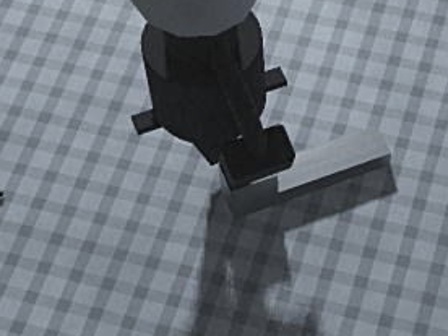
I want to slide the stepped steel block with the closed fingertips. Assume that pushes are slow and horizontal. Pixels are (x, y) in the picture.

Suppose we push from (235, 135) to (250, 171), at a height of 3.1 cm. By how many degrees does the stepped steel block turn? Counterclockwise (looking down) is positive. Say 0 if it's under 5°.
16

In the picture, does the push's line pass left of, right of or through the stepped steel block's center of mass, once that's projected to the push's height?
Left of it

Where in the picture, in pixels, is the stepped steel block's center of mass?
(289, 173)

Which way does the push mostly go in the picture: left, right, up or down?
down
